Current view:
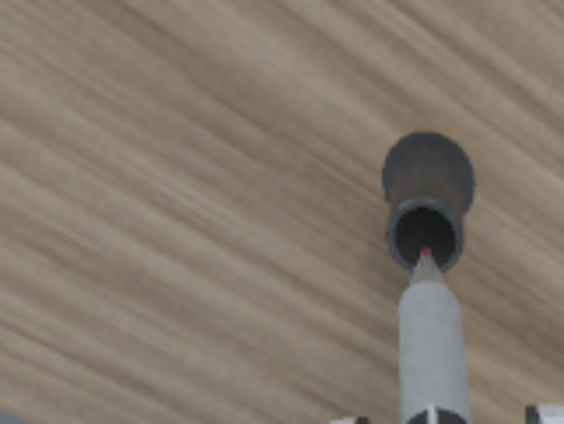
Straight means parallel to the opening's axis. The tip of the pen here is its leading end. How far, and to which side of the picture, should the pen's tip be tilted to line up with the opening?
4° to the right
